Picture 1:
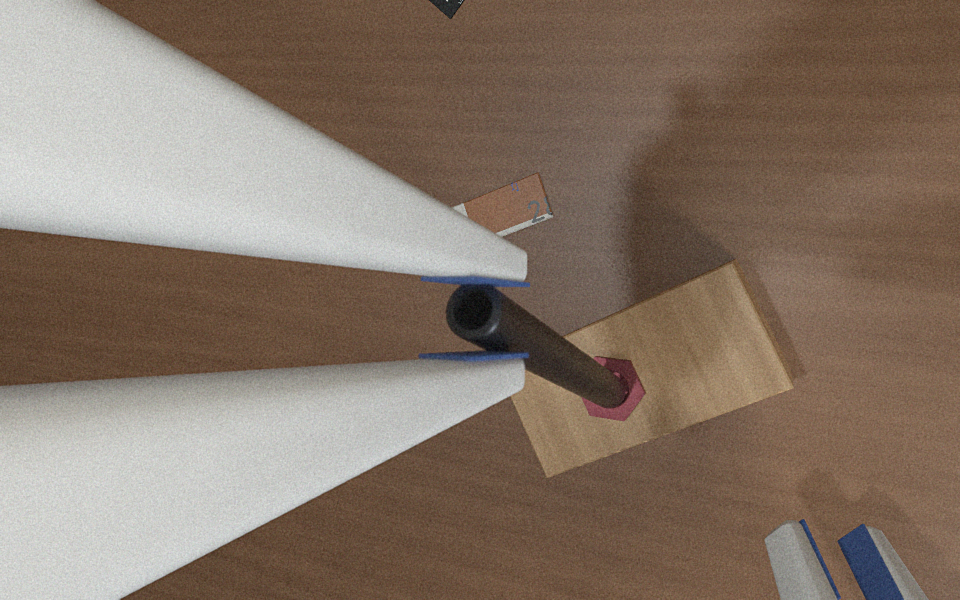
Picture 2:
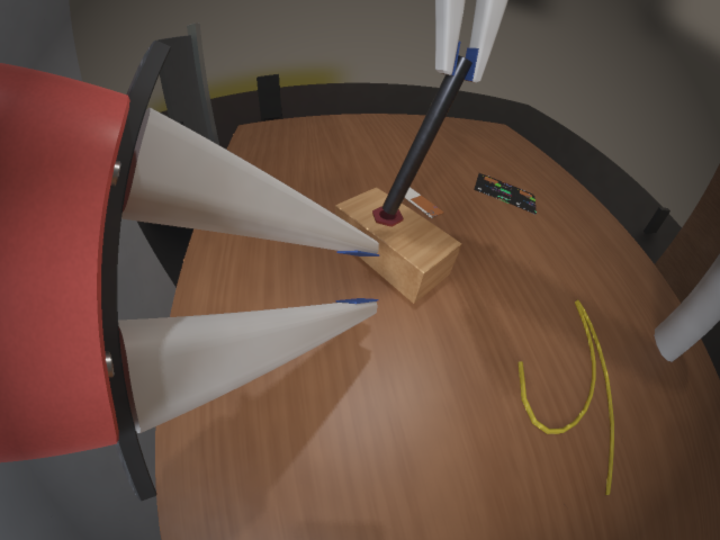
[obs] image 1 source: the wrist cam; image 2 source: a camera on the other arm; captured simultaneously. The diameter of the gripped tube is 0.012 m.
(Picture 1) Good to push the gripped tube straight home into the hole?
Not yet. Tilt the gripped tube's rear end 18.9 degrees down in the image, pivoting on its tip. Move the gripped tube 0.6 mm left. Then slide it straight in.
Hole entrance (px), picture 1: (609, 389)
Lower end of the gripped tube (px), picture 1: (608, 391)
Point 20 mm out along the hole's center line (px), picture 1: (596, 401)
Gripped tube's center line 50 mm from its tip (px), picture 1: (570, 368)
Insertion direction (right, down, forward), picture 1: [0.37, -0.09, 0.92]
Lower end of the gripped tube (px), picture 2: (389, 210)
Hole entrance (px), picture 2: (387, 214)
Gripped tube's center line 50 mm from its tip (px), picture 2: (417, 151)
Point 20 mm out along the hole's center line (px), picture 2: (390, 192)
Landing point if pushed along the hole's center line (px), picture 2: (388, 214)
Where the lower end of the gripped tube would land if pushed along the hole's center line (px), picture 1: (611, 388)
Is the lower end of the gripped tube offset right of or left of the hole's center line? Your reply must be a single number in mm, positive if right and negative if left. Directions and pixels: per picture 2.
0.5
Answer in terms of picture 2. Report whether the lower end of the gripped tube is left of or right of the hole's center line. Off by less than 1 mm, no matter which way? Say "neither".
neither
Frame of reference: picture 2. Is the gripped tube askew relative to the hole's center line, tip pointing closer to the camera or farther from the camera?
Closer
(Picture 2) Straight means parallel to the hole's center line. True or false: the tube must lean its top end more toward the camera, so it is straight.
True
